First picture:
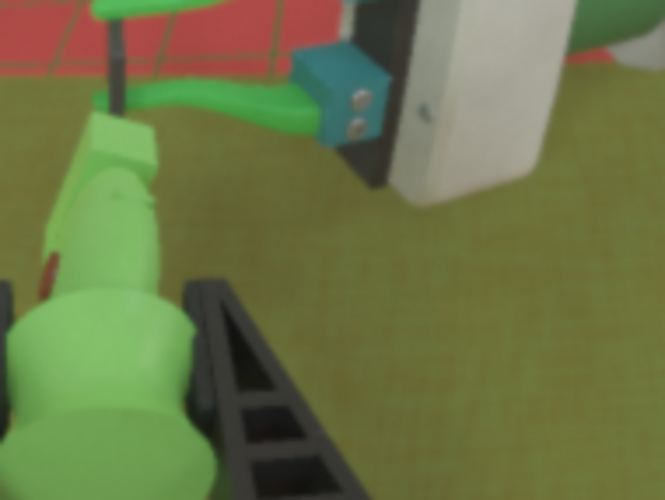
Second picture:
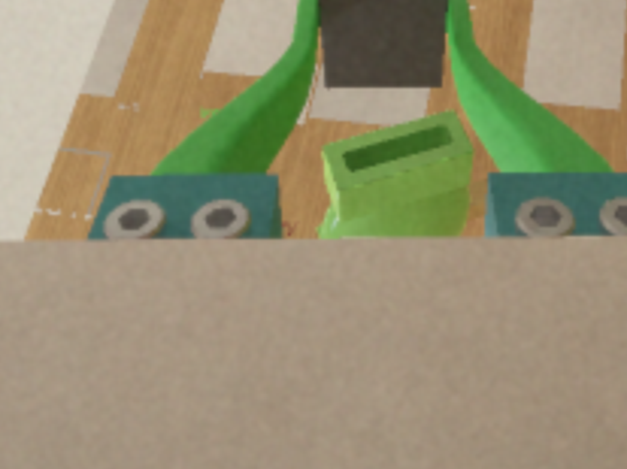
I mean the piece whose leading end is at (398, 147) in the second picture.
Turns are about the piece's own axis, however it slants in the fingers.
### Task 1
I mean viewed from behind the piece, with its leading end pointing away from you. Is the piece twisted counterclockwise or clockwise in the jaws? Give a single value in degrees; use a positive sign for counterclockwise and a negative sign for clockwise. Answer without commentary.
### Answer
-18
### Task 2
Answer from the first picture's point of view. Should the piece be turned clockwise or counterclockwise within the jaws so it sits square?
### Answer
counterclockwise
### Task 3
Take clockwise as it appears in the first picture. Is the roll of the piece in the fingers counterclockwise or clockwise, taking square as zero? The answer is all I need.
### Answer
clockwise
